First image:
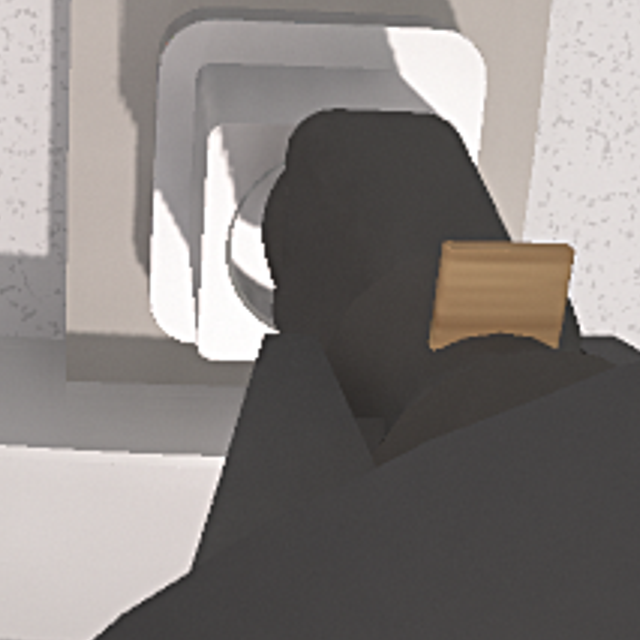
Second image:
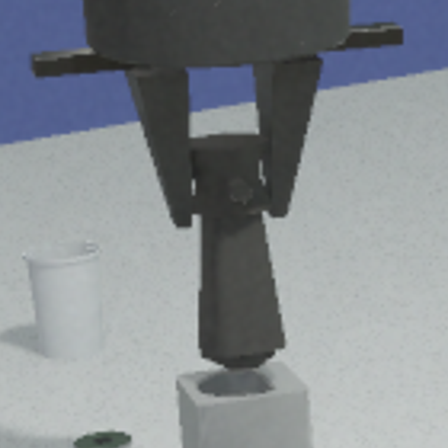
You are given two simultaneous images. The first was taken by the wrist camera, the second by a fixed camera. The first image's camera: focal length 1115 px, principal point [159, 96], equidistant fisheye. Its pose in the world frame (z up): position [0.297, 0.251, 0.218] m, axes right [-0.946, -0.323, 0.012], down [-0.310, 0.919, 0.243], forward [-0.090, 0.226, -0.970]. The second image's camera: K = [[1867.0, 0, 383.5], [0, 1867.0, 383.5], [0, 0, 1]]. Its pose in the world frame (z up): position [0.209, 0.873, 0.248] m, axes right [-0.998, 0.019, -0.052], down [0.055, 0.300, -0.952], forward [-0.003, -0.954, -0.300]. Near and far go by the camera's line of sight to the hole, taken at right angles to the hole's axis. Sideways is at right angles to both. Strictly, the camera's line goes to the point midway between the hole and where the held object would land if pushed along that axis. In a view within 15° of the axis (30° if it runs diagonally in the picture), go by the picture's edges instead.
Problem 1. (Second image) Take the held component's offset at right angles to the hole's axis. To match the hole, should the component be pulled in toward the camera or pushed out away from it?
Pulled in

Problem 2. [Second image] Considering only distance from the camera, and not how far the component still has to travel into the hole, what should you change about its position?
Move it closer to the camera

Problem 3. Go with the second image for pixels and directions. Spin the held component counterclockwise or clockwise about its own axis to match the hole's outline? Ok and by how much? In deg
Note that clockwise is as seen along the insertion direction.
1° counterclockwise

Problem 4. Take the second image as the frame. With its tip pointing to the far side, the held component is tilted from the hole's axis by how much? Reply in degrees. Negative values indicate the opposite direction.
-1
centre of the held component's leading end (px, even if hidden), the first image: [357, 215]
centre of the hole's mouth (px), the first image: [329, 248]
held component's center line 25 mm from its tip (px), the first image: [394, 286]
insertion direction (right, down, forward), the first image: [-0.01, -0.24, 0.97]
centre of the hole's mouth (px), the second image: [241, 382]
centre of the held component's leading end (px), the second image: [243, 364]
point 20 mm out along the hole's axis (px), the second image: [236, 322]
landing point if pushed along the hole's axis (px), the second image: [244, 375]
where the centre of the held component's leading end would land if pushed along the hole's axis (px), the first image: [352, 206]

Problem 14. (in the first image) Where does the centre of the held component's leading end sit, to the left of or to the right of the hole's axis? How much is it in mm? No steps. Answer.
6 mm right

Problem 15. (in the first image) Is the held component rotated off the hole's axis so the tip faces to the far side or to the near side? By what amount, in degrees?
1° to the far side

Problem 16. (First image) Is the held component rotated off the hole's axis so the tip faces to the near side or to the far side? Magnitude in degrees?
1° to the far side
